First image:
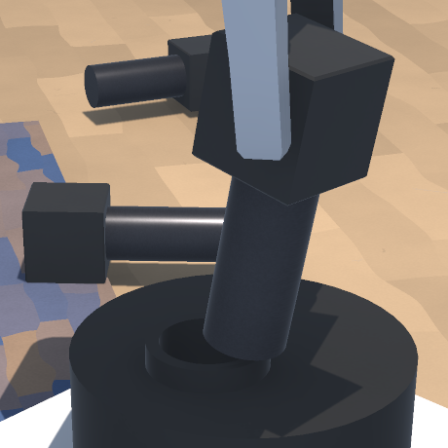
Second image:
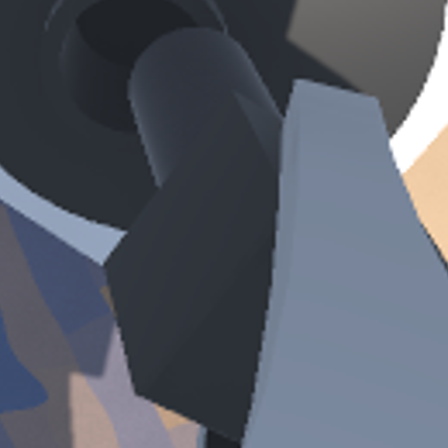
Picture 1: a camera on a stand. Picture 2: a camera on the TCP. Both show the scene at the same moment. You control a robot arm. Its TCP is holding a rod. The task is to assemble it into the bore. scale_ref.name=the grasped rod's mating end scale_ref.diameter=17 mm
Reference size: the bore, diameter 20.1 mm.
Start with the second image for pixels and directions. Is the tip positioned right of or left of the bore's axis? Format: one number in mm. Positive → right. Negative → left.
7.7
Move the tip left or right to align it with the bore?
Left
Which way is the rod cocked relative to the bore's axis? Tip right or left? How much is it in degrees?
Left, 9 degrees
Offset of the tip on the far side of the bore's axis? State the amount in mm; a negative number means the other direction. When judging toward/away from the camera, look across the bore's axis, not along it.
2.2
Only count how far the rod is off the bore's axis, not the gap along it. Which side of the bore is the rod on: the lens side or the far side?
the far side
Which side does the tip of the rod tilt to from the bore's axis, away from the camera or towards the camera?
Towards
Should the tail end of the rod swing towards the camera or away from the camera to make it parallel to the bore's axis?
Towards
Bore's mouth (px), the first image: [207, 340]
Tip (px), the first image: [244, 337]
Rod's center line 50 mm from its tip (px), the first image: [291, 108]
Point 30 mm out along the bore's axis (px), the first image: [209, 204]
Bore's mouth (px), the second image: [134, 63]
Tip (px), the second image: [192, 86]
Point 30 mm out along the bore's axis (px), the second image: [128, 154]
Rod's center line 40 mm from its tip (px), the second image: [257, 235]
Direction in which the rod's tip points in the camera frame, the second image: [-0.23, -0.40, 0.89]
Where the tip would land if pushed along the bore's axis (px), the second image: [191, 80]
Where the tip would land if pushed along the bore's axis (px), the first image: [244, 348]
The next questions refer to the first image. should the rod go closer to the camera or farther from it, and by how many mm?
farther from the camera, 3.0 mm
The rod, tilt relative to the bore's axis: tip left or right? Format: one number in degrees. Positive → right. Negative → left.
-9
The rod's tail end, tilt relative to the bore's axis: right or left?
Right
